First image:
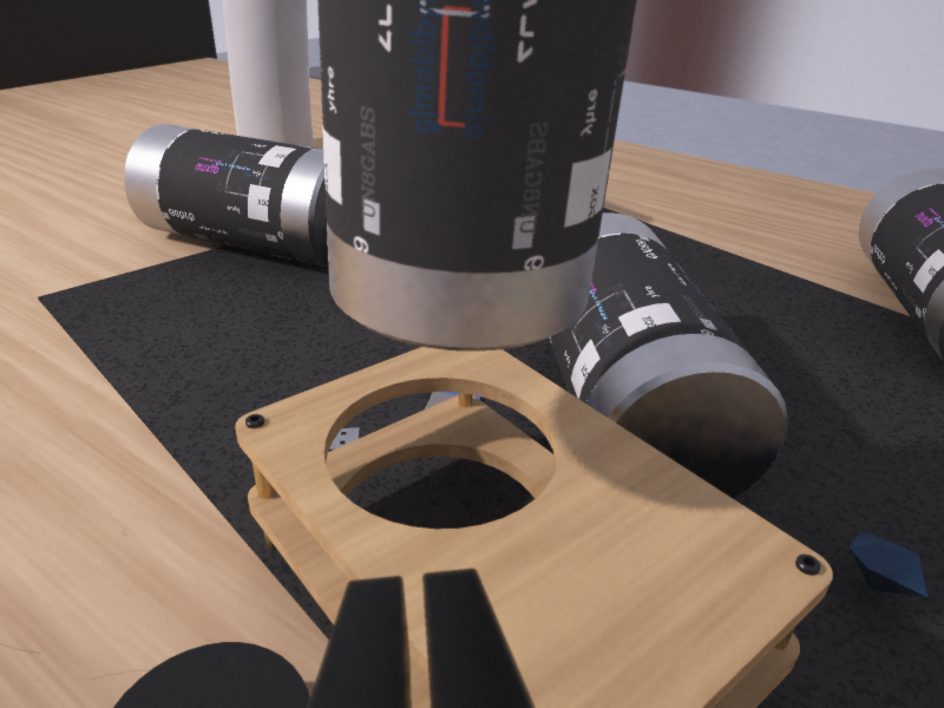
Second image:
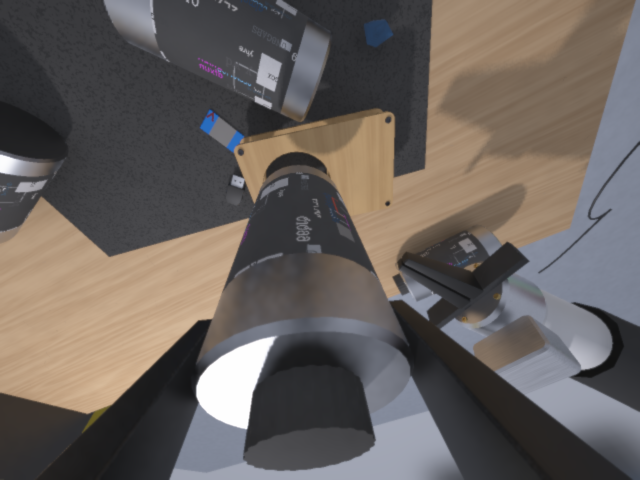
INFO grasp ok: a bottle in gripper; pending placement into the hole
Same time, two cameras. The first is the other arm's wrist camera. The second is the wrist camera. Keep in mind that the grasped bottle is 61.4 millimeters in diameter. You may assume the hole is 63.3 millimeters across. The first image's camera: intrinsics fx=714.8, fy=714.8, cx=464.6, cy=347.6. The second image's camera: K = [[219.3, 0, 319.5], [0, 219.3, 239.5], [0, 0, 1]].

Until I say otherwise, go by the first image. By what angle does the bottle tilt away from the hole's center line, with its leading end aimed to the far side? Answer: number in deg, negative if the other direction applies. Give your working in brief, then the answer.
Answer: If it were straight, the bottle would be seen about 63° from end-on
It's seen about 65° from end-on
Its back end leans 65 - 63 = 2° to the far side, so its leading end points to the near side
Answer: -2

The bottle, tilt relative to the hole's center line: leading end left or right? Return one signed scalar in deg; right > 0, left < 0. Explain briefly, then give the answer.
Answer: Leading end at [459, 291]
50 mm back along its center line: [472, 71]
If it were straight, that would be at [465, 72]
The difference has a component of 7.3 px right
At about 4.88 px/mm, that's 7.3 / 4.88 = 1.5 mm
Its back end leans asin(1.5 / 50) = 2° that way, so its leading end points left
Answer: -2

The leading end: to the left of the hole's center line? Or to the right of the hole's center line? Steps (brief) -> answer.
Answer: Leading end at [459, 291], hole at [442, 442]
Gap along the axis ≈ 45.7 mm
Pushed straight in, it lands at [455, 439]
Its miss has a component of 13.0 px right
Scale that way ≈ 3.66 px/mm
Offset = 13.0 / 3.66 = 3.6 mm
Answer: Right
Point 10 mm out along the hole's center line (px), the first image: [442, 413]
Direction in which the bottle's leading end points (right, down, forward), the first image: [-0.06, 0.86, 0.50]
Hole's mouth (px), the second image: [297, 187]
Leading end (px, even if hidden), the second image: [299, 206]
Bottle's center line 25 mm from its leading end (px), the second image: [300, 222]
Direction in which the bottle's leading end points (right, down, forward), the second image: [-0.10, -0.55, 0.83]
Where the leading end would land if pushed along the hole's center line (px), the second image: [298, 183]
